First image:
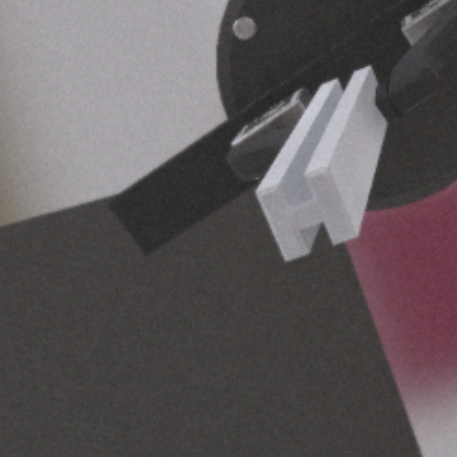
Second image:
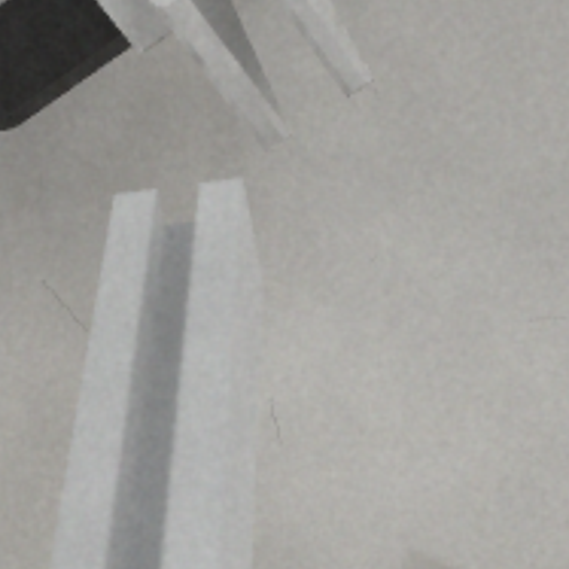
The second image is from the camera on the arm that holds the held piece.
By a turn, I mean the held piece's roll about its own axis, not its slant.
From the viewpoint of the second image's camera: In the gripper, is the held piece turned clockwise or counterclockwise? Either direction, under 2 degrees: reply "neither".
counterclockwise
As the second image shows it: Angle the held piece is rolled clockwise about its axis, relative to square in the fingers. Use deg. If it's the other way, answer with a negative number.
-12
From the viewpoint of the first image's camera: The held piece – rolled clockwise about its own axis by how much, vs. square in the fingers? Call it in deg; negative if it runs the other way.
12
